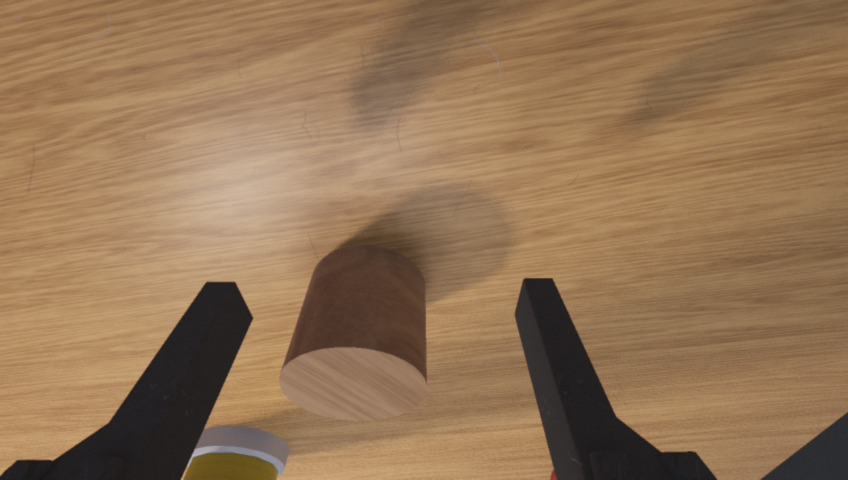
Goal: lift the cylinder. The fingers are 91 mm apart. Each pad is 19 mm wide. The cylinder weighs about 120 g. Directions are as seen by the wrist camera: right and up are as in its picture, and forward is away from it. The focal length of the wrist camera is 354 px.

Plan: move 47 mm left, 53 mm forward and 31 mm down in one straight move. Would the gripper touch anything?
Yes.

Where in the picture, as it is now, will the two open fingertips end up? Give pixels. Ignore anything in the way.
(204, 345) and (392, 343)

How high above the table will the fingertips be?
42 mm
